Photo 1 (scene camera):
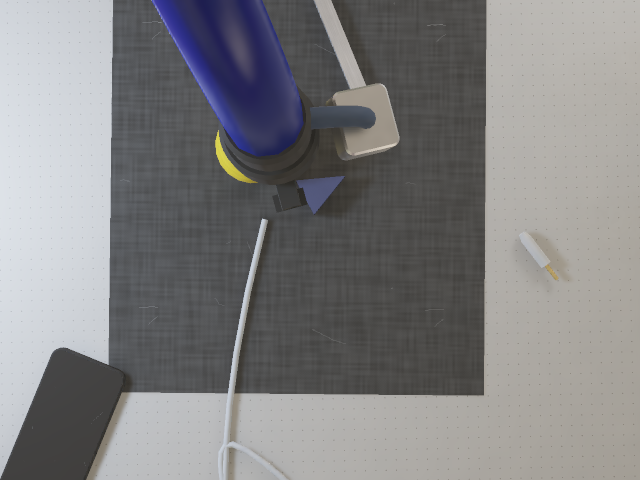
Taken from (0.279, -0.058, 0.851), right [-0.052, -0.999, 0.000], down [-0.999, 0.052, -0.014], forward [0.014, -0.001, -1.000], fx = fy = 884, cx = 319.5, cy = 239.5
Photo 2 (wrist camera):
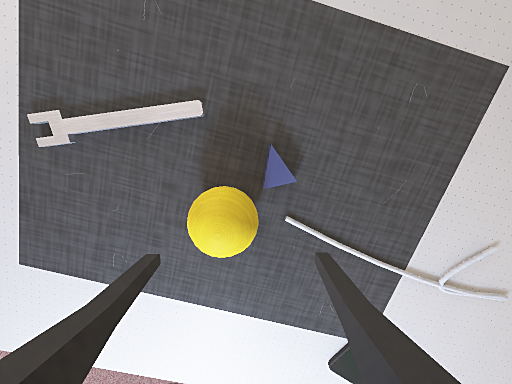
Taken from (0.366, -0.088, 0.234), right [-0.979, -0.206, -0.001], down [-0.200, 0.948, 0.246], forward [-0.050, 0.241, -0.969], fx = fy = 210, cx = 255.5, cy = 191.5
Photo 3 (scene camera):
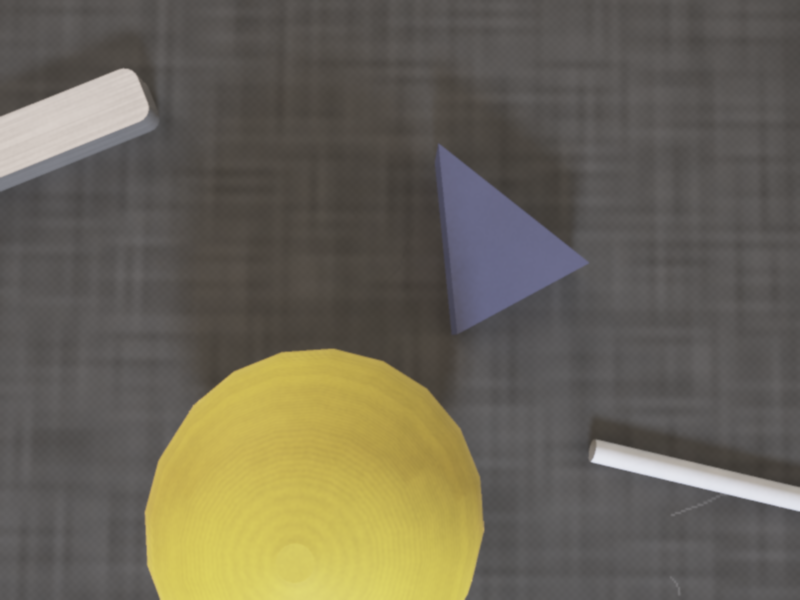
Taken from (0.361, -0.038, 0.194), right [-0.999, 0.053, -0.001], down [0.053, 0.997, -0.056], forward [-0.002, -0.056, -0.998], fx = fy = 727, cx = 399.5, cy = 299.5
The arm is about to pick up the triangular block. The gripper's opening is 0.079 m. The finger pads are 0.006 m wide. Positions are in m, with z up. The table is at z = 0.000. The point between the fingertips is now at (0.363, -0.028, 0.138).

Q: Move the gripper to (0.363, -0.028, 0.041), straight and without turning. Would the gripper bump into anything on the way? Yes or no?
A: Yes
